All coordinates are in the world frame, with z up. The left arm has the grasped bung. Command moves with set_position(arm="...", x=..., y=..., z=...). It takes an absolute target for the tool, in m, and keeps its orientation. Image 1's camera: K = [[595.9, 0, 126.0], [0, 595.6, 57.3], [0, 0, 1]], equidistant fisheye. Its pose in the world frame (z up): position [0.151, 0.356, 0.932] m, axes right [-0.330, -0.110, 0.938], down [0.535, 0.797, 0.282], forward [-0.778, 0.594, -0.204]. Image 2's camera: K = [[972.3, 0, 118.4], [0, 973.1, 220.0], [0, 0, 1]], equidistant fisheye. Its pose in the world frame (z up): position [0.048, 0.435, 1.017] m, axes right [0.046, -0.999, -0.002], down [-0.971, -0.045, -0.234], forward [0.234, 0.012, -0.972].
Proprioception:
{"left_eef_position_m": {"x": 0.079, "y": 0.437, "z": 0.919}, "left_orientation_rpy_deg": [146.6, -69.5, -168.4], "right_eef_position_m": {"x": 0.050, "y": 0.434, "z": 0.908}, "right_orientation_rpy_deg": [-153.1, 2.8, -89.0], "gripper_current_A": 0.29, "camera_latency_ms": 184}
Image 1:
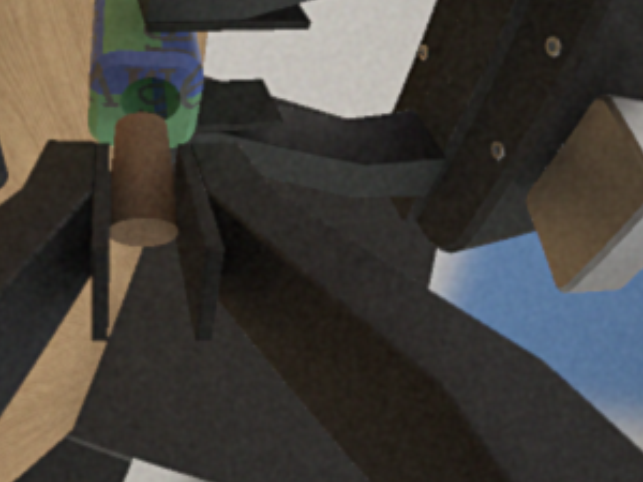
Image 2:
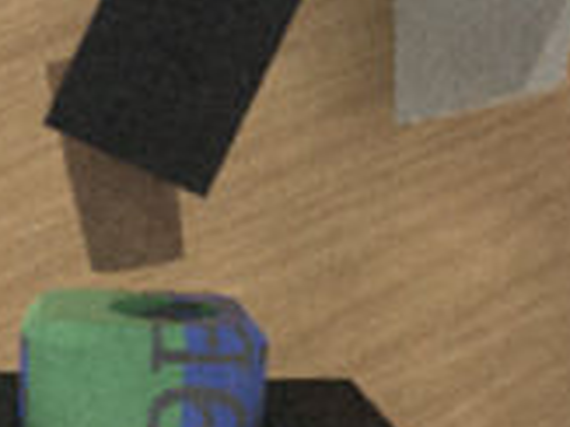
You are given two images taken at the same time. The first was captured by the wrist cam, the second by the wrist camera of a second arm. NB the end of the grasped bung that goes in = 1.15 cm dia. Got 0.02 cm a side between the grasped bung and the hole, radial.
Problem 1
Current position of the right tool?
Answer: {"x": 0.050, "y": 0.434, "z": 0.908}

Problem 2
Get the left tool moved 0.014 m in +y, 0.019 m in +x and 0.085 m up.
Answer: set_position(arm="left", x=0.098, y=0.451, z=1.004)
